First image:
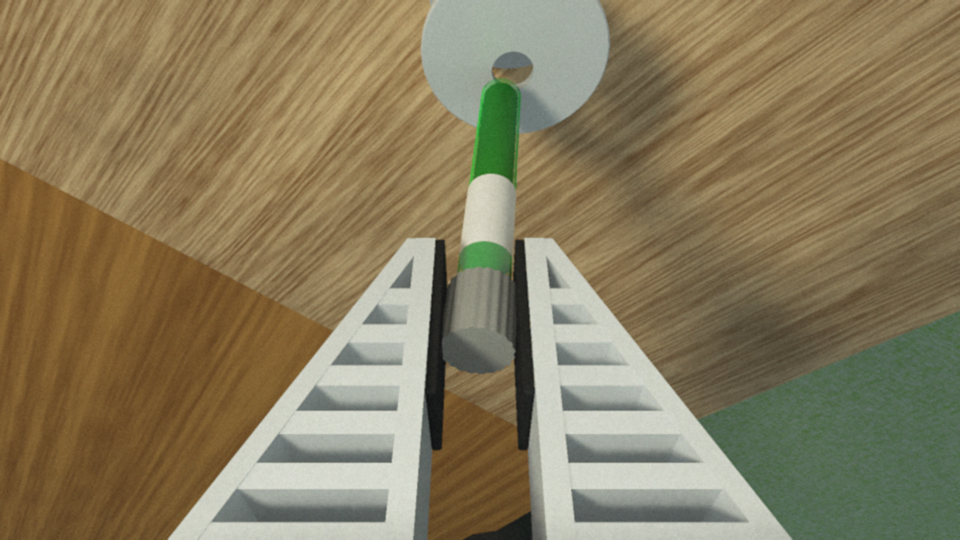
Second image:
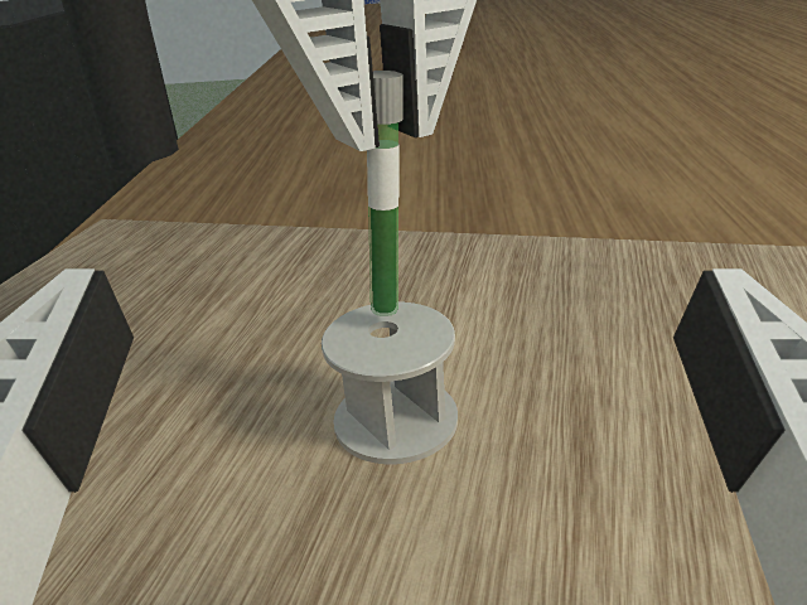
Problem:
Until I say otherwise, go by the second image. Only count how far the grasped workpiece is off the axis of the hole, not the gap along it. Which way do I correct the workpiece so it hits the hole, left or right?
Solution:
left
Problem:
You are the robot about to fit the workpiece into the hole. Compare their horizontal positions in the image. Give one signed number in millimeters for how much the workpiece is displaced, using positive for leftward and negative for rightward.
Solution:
-1.1 mm
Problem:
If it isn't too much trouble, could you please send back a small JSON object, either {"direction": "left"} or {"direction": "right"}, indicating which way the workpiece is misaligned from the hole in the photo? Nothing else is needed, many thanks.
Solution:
{"direction": "right"}
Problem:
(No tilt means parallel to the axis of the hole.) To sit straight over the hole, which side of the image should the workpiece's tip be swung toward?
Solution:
Right
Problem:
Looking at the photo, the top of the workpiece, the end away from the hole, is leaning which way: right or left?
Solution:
right
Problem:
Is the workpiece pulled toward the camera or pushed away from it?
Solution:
pushed
